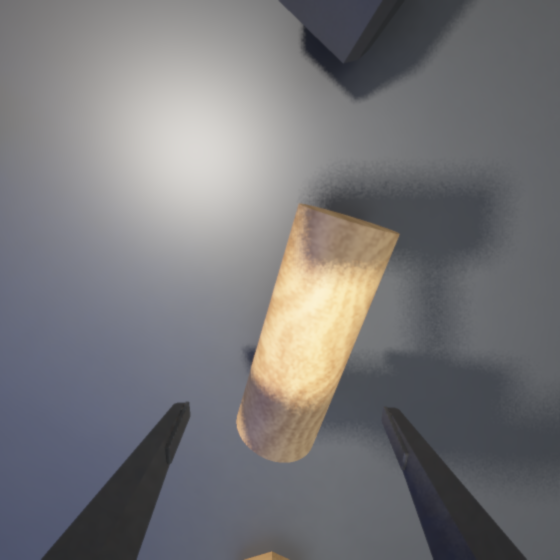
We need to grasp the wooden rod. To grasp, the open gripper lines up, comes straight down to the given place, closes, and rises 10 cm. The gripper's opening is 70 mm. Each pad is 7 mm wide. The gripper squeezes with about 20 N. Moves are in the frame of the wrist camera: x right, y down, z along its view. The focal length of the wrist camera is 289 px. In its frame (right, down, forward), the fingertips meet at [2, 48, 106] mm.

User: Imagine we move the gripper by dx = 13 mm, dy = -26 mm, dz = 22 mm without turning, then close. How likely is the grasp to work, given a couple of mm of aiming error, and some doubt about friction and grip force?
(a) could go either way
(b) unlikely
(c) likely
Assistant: a

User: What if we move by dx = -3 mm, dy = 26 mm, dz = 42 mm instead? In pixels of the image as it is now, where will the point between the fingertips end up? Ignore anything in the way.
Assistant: [277, 424]

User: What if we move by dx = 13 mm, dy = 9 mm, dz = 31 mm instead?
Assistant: [312, 399]
